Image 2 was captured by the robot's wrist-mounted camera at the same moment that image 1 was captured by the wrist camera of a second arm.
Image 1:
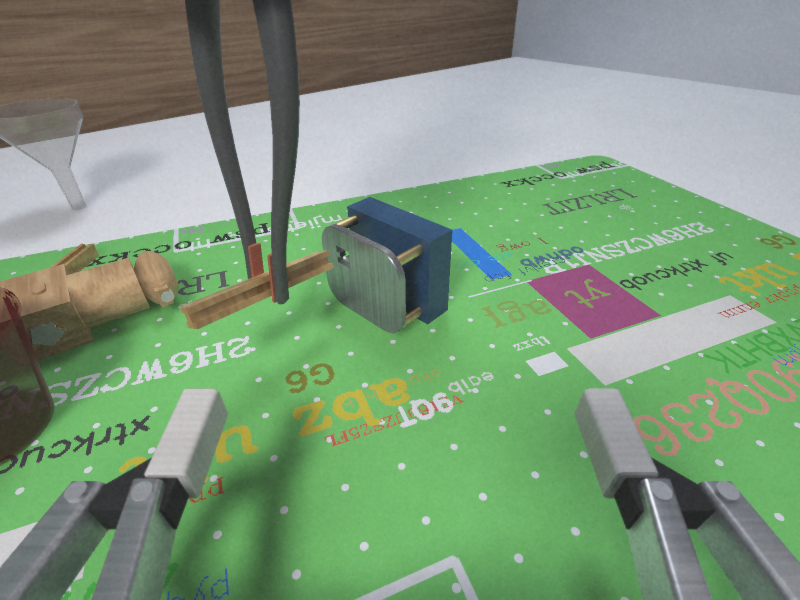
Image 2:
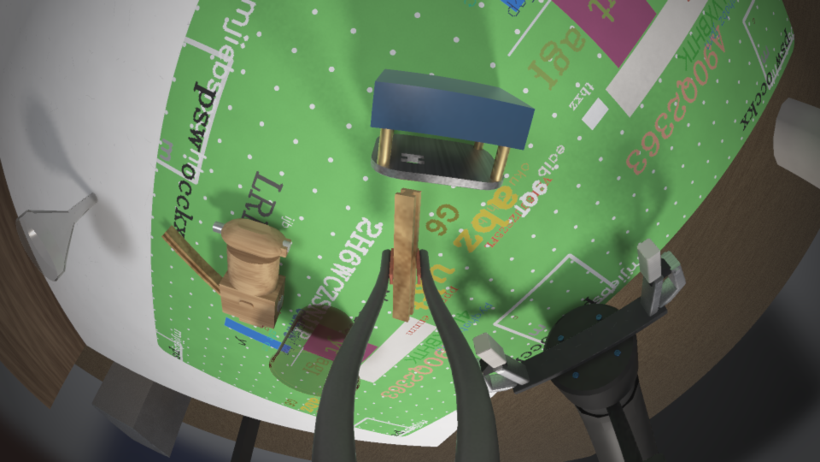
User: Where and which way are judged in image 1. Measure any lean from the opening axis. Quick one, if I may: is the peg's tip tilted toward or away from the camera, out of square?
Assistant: Away
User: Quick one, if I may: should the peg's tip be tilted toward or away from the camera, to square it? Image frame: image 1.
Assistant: Toward
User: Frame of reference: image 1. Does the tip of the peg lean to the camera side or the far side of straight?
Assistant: It leans to the far side, by 8°.
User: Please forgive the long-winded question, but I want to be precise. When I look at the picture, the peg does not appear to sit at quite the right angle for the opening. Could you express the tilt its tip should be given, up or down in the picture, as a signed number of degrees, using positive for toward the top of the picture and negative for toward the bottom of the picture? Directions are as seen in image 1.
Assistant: +2°
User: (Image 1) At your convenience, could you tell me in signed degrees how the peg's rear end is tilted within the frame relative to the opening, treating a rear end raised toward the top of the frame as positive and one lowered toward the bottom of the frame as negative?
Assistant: +2°
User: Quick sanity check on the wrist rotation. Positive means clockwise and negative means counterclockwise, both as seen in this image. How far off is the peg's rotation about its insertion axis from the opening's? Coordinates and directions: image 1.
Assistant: -23°
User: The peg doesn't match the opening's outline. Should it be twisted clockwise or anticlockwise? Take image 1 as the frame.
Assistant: clockwise
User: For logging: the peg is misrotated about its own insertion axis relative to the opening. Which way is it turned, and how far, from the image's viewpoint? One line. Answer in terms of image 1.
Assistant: counterclockwise 23 degrees
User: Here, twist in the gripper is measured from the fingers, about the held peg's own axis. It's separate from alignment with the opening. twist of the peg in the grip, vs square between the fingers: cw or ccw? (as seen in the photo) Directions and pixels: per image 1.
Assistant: ccw
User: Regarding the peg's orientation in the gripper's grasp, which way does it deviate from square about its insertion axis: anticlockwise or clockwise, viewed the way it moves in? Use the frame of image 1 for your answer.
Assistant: Anticlockwise
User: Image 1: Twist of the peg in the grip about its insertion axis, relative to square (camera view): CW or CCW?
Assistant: CCW
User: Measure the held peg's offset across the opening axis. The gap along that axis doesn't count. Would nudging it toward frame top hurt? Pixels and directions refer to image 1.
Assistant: Yes
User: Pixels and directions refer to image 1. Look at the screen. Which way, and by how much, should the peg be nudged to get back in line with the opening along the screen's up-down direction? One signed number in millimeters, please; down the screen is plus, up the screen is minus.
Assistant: +3 mm
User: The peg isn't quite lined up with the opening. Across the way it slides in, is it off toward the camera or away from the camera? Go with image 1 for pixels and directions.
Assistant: toward
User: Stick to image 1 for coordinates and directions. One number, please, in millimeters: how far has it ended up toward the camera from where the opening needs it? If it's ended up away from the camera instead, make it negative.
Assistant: +2 mm
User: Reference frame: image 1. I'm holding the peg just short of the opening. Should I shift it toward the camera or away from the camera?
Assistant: I should shift it away from the camera.
